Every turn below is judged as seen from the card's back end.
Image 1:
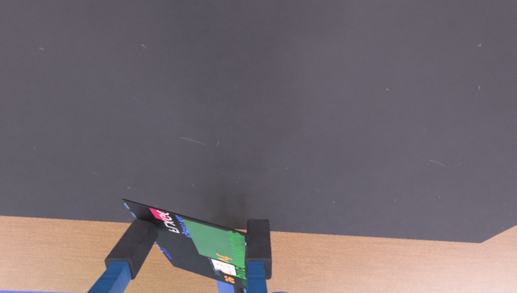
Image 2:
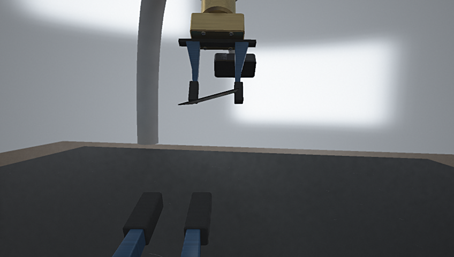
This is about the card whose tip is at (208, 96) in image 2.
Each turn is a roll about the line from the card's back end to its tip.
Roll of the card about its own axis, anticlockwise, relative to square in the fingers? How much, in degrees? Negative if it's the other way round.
-16

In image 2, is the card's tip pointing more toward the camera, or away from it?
toward
